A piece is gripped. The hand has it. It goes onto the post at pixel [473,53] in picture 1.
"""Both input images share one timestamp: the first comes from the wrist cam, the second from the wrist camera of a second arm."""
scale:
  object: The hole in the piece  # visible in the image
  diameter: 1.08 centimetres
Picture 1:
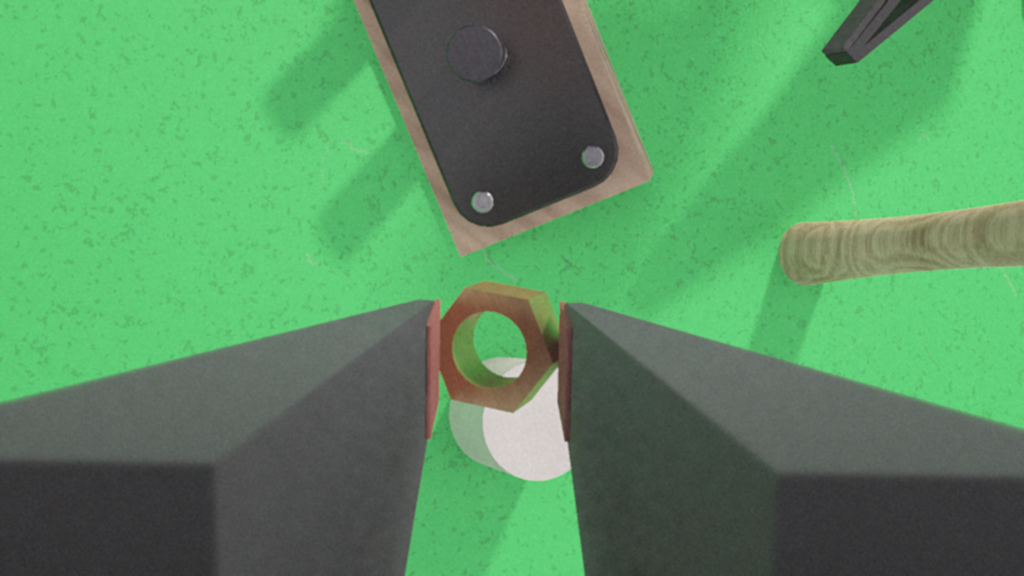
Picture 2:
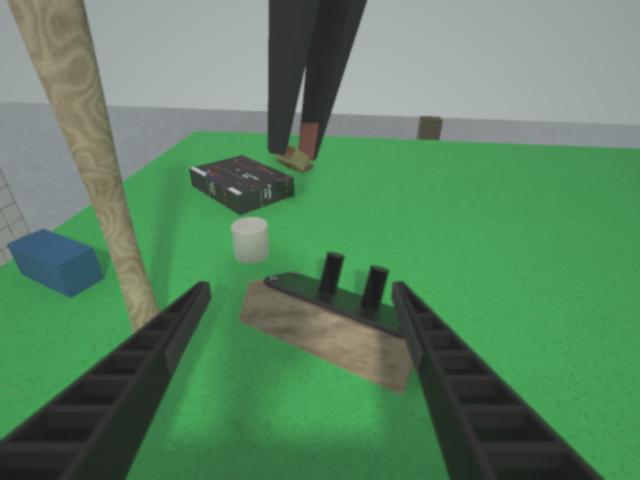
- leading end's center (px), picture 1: [508, 340]
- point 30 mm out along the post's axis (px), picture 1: [455, 41]
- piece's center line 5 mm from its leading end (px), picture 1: [497, 346]
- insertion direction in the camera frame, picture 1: [0.06, -0.15, 0.99]
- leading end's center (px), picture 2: [288, 166]
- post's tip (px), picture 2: [336, 253]
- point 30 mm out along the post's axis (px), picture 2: [350, 194]
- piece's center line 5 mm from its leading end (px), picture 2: [292, 157]
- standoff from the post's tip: 37.2 mm
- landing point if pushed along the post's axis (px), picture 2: [275, 231]
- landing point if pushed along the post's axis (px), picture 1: [521, 300]
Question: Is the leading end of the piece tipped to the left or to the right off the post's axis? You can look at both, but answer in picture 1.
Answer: right
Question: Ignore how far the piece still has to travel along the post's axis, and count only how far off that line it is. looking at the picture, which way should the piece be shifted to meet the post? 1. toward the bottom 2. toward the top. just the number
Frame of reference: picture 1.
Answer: 2
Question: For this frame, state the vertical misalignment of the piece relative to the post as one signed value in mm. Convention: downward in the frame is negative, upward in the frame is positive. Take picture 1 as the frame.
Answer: -42.6 mm
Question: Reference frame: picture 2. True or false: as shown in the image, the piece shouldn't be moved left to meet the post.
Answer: True
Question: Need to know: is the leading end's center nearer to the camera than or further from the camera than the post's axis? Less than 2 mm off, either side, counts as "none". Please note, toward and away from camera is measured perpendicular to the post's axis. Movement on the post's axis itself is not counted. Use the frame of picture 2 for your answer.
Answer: further
